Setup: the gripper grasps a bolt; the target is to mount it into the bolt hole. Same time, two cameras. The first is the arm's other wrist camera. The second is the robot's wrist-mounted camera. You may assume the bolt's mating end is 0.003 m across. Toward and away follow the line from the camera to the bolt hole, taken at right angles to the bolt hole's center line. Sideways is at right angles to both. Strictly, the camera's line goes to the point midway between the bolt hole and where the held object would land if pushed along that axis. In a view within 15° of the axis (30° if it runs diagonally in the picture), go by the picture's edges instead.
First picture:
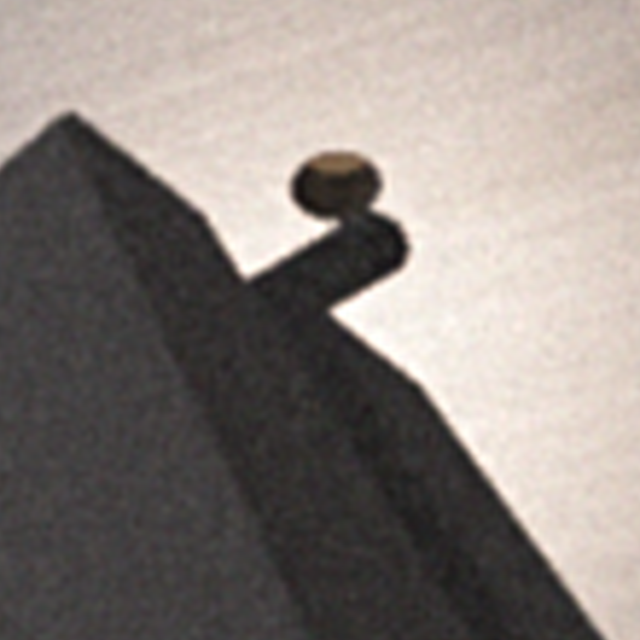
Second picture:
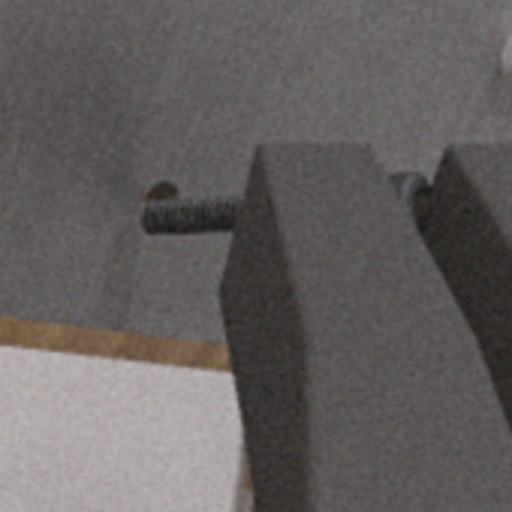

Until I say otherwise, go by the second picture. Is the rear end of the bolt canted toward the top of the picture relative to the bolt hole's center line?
yes
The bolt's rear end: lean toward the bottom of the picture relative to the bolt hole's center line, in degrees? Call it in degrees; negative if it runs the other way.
-31.1
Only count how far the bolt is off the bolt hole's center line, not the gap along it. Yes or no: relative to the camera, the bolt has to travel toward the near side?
No
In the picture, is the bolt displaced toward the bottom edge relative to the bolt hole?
Yes
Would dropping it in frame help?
No
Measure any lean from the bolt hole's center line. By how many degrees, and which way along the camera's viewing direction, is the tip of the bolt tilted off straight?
8.3° toward the camera
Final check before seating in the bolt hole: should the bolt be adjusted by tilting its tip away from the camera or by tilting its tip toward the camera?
It should be adjusted by tilting its tip 8.3° away from the camera.
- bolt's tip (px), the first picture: (379, 242)
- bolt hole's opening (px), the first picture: (335, 186)
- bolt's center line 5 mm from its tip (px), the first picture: (305, 285)
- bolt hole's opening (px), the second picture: (160, 200)
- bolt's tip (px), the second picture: (149, 218)
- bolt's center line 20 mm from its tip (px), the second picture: (384, 206)
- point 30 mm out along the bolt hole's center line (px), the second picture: (403, 370)
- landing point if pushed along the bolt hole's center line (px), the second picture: (137, 209)
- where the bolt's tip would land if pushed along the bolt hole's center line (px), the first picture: (380, 216)
